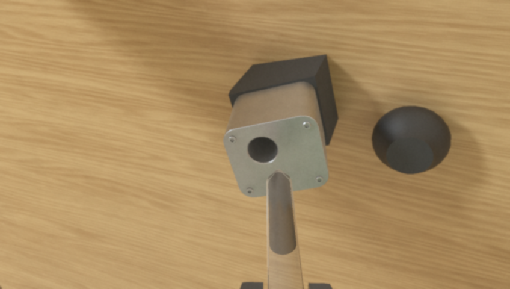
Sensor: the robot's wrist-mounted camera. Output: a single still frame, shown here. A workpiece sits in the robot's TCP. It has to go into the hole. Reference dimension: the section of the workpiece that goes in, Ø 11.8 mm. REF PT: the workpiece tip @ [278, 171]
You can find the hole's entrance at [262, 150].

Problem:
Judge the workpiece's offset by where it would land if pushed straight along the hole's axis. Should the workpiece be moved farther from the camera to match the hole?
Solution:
No
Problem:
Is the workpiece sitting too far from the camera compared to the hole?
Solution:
Yes
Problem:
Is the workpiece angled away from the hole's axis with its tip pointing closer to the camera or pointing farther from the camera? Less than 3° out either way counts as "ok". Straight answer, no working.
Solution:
Farther
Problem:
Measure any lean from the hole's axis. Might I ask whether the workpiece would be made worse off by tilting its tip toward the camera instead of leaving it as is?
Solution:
No
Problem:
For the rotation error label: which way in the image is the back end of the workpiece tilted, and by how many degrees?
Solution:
Right, 4°
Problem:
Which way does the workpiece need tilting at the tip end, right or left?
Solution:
Right
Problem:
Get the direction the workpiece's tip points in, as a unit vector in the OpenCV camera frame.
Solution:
[0.01, -0.43, 0.90]
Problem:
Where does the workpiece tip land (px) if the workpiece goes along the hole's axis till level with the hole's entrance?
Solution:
[279, 154]
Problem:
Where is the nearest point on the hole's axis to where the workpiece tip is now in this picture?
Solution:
[260, 167]
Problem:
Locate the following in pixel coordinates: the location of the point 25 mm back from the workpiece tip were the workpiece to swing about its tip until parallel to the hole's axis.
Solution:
[276, 204]
